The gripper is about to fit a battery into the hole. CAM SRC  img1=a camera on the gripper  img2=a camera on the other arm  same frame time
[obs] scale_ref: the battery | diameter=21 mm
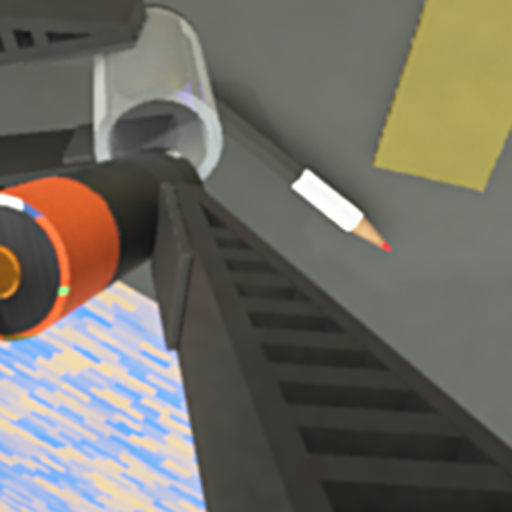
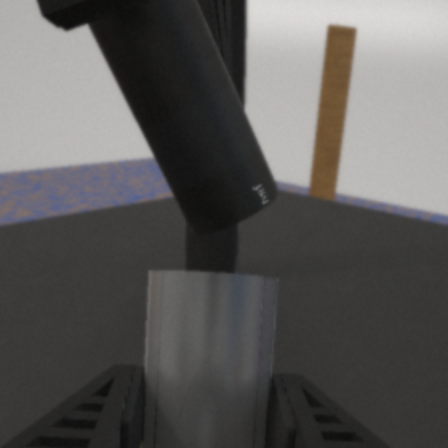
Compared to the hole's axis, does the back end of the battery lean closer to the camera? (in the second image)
Yes

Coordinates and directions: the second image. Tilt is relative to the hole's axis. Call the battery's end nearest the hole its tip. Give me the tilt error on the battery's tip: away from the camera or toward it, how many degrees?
Away from the camera, 19°

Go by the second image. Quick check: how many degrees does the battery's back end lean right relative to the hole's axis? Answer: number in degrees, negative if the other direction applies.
-29

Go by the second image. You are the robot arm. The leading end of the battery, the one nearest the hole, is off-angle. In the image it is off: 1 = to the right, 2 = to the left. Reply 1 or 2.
1

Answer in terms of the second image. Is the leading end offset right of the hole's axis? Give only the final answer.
Yes

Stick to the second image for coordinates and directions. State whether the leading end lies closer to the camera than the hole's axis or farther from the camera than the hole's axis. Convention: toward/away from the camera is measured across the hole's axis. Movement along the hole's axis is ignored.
Closer

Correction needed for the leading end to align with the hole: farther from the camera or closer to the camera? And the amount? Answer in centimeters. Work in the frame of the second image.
Farther, 0.18 cm
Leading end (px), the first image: (158, 195)
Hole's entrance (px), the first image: (158, 144)
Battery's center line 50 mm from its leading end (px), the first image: (60, 241)
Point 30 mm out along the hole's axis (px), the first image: (168, 225)
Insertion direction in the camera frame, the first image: [0.00, -0.56, 0.83]
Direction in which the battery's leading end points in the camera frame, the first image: [0.39, -0.14, 0.91]
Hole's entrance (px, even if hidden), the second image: (213, 274)
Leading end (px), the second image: (236, 214)
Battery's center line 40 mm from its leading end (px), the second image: (149, 27)
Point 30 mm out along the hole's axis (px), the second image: (221, 136)
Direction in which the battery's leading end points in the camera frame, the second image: [0.43, 0.82, 0.37]
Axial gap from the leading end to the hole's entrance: 1.33 cm
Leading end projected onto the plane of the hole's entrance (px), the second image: (232, 275)
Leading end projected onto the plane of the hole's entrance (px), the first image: (154, 161)

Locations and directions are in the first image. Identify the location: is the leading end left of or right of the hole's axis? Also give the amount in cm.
Left, 0.14 cm
